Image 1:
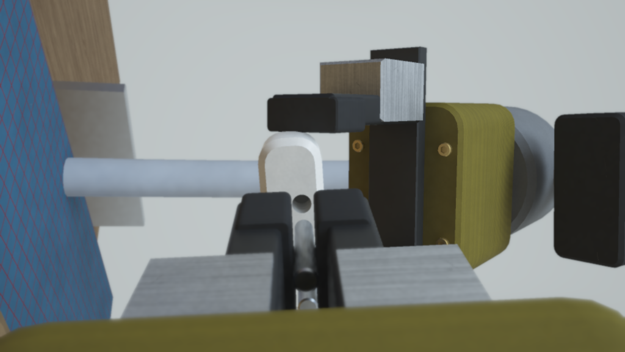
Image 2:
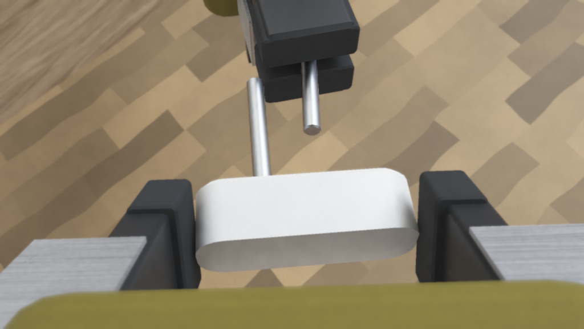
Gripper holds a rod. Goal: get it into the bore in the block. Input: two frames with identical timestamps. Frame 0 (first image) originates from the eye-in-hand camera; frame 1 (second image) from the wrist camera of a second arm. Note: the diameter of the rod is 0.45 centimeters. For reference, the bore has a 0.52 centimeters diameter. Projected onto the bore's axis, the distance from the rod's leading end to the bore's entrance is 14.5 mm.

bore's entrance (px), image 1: [301, 204]
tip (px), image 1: [303, 228]
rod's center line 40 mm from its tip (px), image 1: [305, 276]
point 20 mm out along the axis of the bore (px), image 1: [302, 224]
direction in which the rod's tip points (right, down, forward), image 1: [-0.02, -0.12, 0.99]
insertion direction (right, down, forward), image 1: [-0.03, -0.20, 0.98]
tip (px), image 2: [312, 131]
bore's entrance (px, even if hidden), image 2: [329, 181]
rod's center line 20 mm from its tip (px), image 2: [309, 70]
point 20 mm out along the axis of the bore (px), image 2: [319, 113]
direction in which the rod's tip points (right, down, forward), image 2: [0.02, 0.84, -0.54]
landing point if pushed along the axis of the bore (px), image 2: [319, 181]
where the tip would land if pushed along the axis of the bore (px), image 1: [302, 212]
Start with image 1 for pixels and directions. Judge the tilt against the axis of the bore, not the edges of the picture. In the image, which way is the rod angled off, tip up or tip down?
Tip down
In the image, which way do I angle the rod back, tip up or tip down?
Tip up
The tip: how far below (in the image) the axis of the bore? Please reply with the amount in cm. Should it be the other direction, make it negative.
0.25
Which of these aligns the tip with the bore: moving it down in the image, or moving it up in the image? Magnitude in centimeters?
up, 0.25 cm
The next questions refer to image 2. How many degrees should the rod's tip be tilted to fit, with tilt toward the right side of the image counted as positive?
4°
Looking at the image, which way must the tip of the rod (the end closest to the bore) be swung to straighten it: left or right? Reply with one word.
right
